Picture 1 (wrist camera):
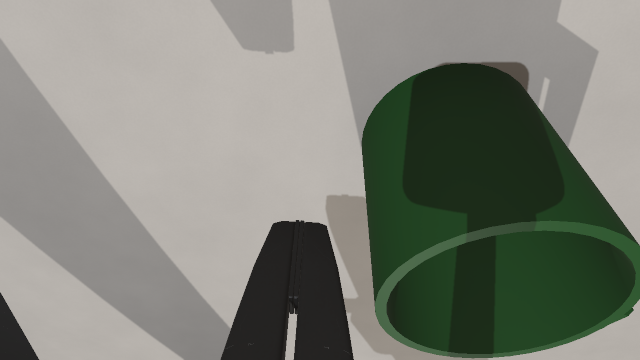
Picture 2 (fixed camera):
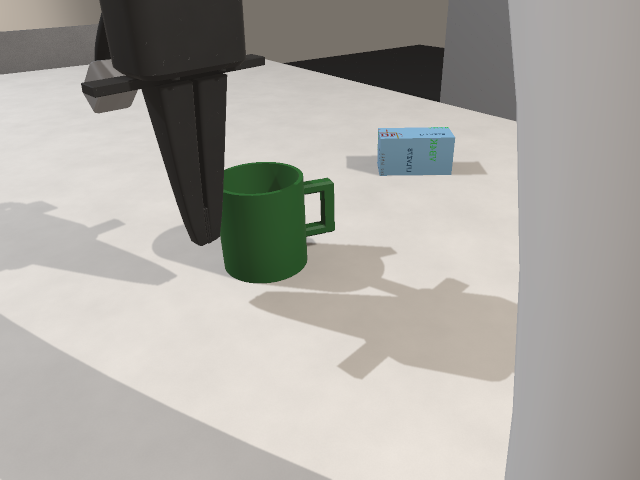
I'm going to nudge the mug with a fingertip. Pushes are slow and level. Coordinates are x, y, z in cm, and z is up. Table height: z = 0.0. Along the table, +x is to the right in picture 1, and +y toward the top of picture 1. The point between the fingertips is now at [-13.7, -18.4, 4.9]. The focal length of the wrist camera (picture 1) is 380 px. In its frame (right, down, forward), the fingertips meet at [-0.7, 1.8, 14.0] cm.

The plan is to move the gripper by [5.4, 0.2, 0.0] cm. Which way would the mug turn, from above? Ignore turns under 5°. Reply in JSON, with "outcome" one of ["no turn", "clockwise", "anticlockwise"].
{"outcome": "no turn"}
